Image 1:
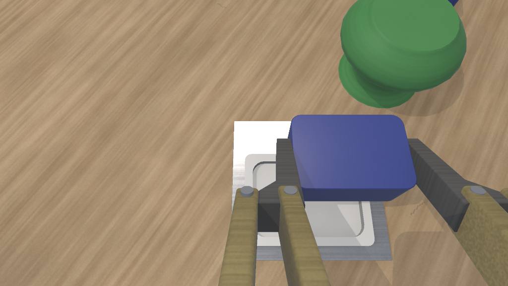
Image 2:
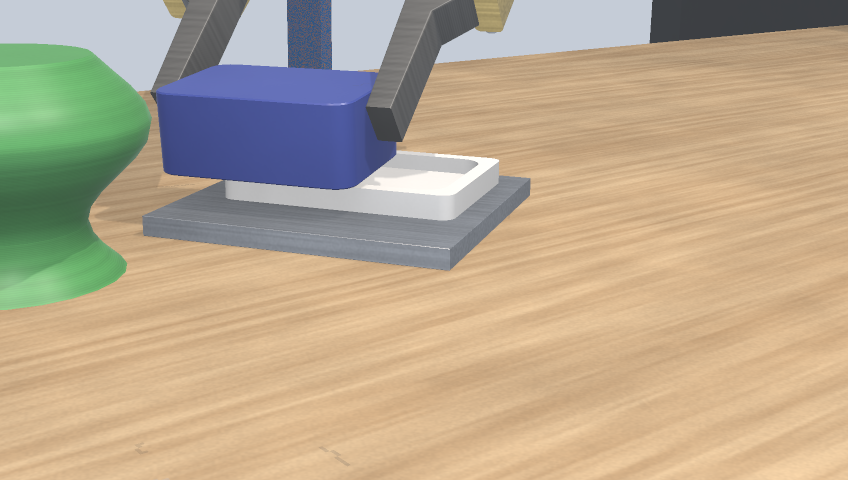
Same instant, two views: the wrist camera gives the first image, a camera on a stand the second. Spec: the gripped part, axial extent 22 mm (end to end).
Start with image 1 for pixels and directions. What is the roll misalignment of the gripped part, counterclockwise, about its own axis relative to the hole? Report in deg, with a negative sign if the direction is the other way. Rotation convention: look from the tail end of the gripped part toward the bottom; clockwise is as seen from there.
0
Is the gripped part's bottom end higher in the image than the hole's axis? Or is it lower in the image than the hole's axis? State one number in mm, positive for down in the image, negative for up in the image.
-16.0
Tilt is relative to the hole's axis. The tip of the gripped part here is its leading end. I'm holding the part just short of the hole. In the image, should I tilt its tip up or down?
Up
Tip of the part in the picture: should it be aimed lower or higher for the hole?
higher
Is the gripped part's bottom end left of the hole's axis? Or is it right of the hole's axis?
right
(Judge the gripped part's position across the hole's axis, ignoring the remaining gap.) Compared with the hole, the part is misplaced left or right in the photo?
Right
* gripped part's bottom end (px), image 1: (339, 166)
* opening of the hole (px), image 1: (306, 197)
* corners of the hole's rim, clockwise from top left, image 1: (252, 161), (356, 161), (365, 237), (252, 237)
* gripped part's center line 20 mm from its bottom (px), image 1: (350, 150)
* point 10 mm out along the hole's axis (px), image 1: (309, 193)
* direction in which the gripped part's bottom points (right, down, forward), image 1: [0.00, 0.42, 0.91]
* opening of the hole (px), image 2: (366, 166)
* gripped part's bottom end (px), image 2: (282, 162)
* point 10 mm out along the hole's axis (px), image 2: (366, 130)
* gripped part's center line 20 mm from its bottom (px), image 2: (277, 88)
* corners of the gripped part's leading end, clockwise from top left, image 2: (155, 174), (224, 137), (402, 151), (349, 192)
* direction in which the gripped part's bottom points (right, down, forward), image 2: [0.02, 0.94, 0.35]
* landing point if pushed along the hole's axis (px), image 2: (282, 173)
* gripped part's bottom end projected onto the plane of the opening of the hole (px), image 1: (337, 167)
